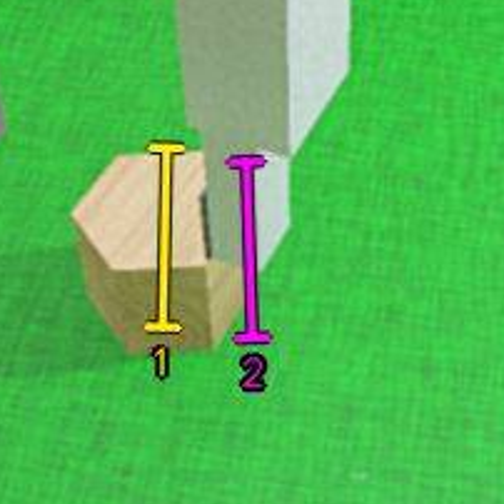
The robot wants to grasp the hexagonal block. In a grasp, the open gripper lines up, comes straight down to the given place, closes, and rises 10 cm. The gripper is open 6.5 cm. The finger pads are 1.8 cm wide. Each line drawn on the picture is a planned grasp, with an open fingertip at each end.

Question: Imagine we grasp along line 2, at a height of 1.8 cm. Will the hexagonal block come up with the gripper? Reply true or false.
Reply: false
